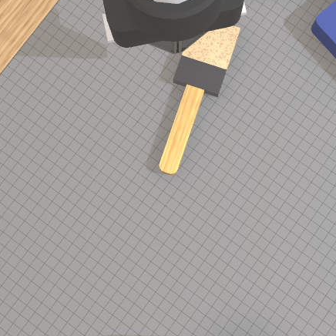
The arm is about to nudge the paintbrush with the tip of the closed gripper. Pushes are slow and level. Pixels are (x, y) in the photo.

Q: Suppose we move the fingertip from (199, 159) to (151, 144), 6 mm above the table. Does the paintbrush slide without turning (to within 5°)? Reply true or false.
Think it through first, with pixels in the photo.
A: In the photo, it goes mostly left.
The center of mass is at (197, 83).
The push's line passes below the center of mass.
Pushing left, below the center of mass, turns it clockwise.
Answer: false
